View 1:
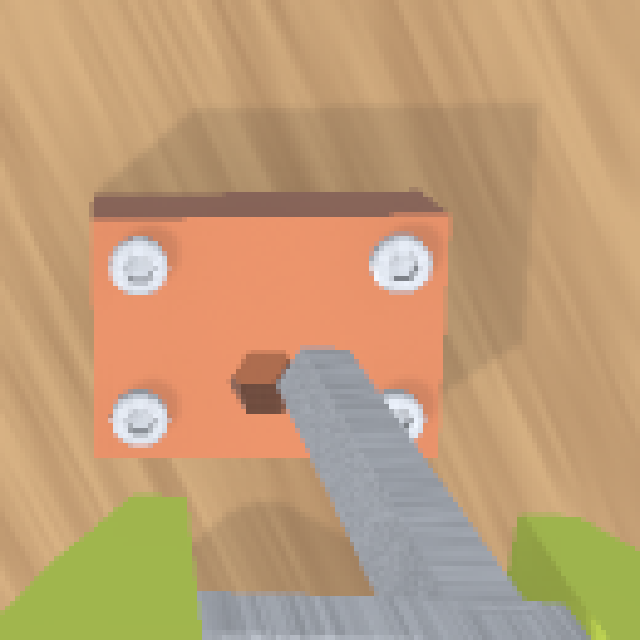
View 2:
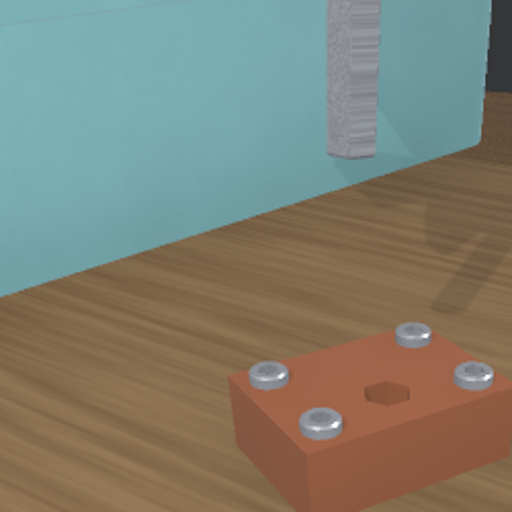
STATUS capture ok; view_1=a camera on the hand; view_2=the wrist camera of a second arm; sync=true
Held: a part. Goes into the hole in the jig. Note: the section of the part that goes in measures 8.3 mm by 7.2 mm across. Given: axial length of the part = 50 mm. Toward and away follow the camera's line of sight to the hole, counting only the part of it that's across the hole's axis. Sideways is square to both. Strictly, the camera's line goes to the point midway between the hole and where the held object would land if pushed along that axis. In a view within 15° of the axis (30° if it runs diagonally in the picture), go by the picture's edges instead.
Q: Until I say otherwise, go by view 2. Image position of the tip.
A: [351, 153]
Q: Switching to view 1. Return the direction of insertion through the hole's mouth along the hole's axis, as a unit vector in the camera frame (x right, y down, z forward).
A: [0.07, -0.23, 0.97]
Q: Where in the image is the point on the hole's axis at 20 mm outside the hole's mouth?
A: [288, 450]
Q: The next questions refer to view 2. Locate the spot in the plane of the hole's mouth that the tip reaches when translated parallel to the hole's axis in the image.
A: [354, 363]
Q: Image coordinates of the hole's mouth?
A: [387, 393]
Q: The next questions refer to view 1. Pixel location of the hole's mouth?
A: [266, 383]
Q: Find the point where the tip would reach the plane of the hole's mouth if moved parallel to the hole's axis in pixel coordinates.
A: [274, 284]
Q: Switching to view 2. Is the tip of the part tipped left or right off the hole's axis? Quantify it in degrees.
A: left, 2°
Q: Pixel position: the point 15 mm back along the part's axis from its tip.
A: [353, 30]
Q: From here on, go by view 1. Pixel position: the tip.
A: [321, 384]
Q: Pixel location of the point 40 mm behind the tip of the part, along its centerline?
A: [459, 622]
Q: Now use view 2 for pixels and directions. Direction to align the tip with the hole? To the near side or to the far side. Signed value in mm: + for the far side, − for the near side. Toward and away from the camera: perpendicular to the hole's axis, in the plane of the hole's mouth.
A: -10.8
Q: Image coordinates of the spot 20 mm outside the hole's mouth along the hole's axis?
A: [388, 273]
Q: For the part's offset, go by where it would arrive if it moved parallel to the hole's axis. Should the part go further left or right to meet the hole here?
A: right
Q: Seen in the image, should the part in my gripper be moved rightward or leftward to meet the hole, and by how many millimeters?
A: Rightward, 5.6 mm
